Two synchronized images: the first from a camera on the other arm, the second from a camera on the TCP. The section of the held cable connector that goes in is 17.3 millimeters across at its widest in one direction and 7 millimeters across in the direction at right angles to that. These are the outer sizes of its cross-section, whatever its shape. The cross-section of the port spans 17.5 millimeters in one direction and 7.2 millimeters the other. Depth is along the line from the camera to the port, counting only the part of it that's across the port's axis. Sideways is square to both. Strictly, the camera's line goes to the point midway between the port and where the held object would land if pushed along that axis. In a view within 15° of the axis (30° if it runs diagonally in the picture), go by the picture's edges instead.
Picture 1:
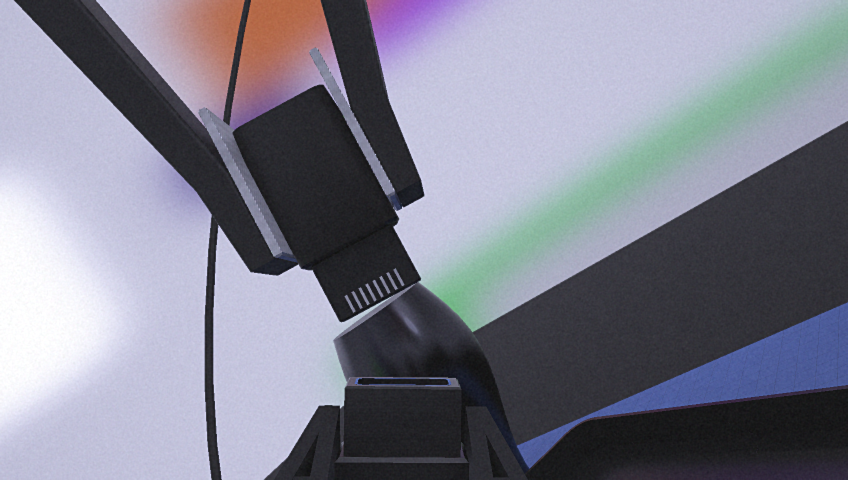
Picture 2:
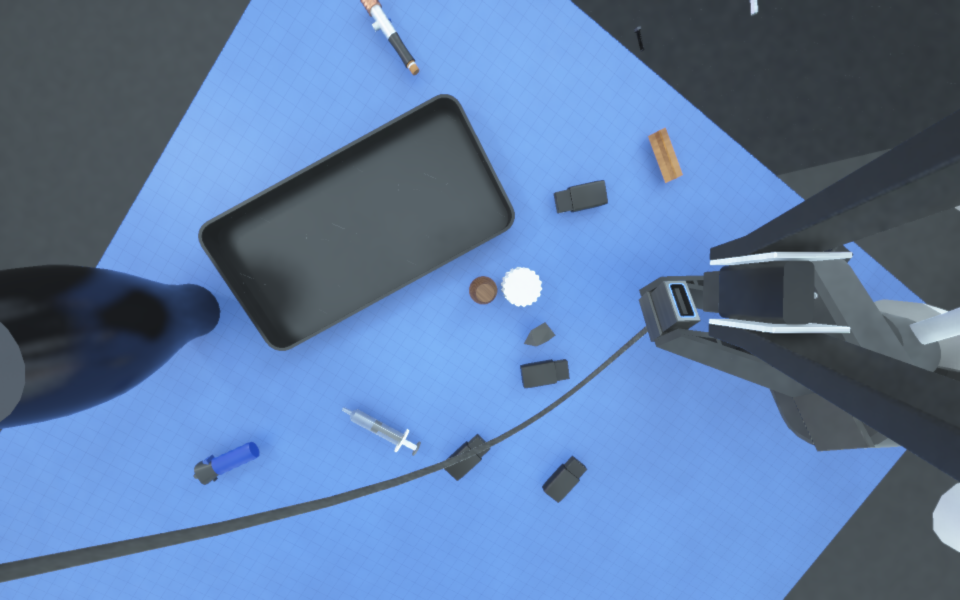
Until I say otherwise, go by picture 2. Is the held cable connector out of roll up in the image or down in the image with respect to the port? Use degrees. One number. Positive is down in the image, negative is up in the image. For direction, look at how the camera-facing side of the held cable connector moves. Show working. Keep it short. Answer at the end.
Across its leading end, its midline runs from (710, 311) to (711, 271)
Matched to the port, that would run from (711, 311) to (710, 271)
So it's rolled about 2° up in the image
Answer: -2
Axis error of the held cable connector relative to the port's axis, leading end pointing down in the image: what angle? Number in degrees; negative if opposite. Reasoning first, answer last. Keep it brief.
Leading end at (710, 291)
30 mm back along its center line: (767, 292)
If it were straight, that would be at (764, 251)
The difference has a component of 35.2 px down in the image
At about 3.2 px/mm, that's 35.2 / 3.2 = 11.0 mm
Its rear end leans asin(11.0 / 30) = 22° that way, so its leading end points up in the image
Answer: -22
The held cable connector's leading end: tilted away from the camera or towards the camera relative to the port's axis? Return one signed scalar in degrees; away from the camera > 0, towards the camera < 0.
21
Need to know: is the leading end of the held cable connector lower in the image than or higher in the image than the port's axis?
Lower
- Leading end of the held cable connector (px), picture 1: (381, 301)
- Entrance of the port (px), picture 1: (403, 381)
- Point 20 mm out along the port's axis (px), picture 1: (404, 278)
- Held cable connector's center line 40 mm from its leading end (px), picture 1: (285, 120)
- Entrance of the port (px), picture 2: (681, 300)
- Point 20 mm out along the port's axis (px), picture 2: (708, 278)
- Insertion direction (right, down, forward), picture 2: [-0.05, 0.46, 0.88]
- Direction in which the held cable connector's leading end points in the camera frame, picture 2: [0.01, -0.03, 1.00]
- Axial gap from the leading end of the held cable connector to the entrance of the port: 15.8 mm
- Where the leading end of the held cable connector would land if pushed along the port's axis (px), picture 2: (689, 307)
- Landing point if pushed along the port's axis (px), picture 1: (380, 383)
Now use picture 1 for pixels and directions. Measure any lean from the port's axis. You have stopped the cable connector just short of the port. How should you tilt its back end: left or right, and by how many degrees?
Right, 29°
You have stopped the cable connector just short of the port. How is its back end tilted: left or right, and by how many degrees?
Left, 29°
